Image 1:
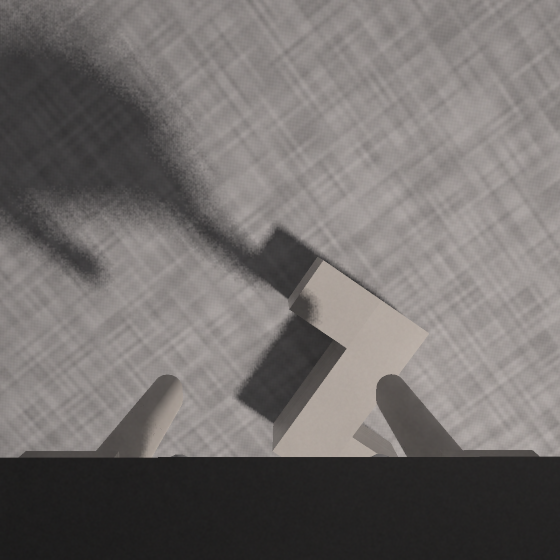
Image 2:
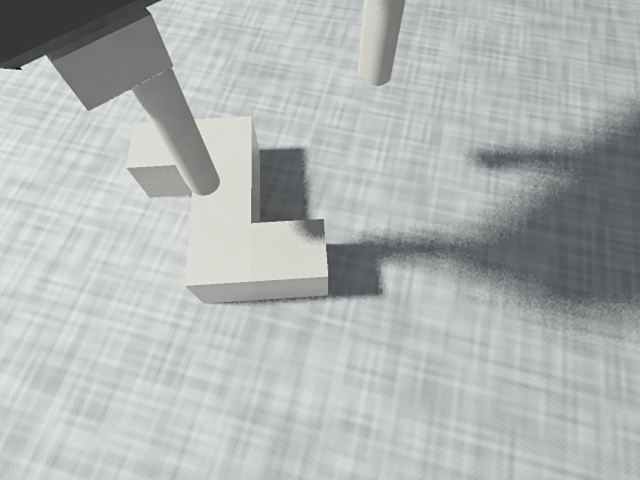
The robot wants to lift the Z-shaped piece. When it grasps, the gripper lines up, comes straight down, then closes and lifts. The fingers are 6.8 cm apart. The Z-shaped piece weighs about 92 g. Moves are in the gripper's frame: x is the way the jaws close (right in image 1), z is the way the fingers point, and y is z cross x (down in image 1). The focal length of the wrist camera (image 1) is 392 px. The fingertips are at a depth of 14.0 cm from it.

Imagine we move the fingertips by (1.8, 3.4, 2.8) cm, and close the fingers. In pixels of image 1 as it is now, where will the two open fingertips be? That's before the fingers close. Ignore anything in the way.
(243, 441) and (398, 441)

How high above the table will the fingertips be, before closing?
3.4 cm

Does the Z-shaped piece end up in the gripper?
No.
